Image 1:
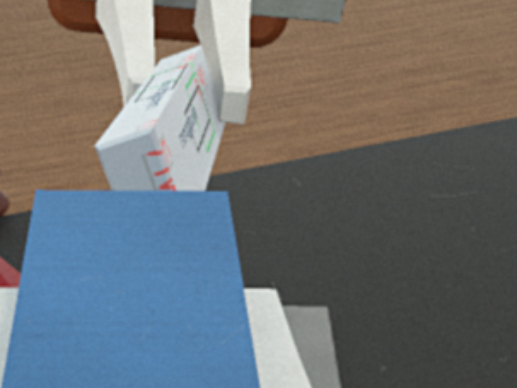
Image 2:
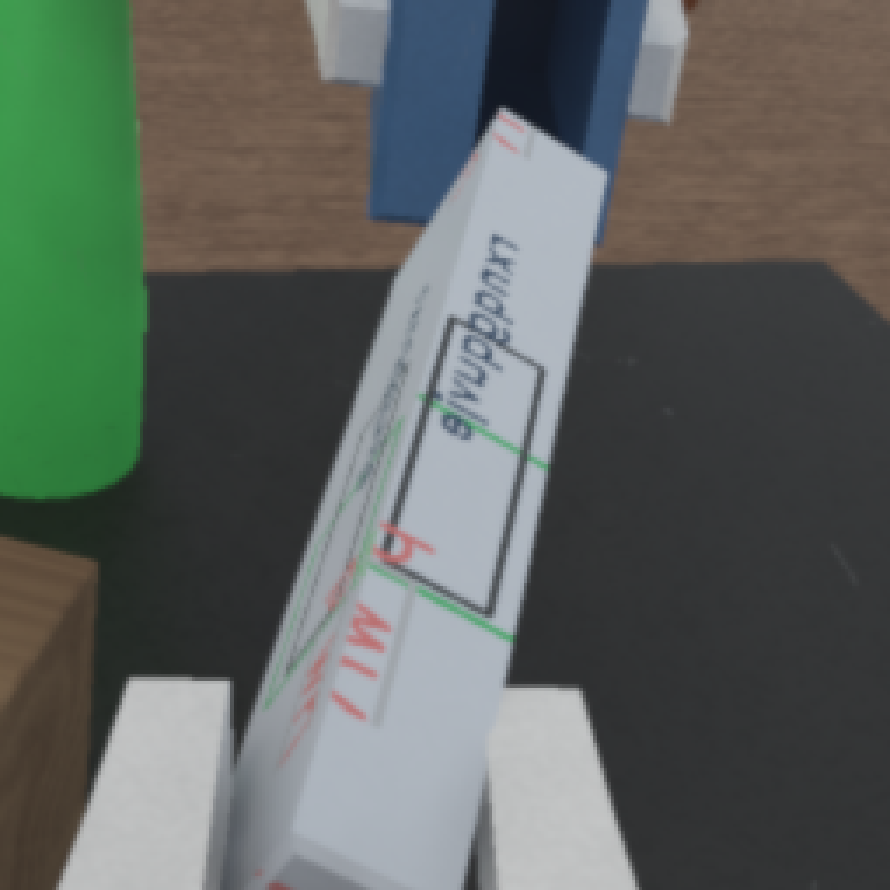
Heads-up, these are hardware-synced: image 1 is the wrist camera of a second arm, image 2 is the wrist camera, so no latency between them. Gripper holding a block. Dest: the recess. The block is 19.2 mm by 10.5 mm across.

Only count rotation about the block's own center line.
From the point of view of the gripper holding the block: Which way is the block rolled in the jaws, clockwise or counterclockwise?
clockwise

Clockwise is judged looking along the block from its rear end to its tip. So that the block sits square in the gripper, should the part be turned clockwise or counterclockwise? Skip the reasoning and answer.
counterclockwise

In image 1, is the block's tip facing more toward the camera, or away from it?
toward

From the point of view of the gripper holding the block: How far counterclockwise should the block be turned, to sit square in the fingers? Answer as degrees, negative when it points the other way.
26
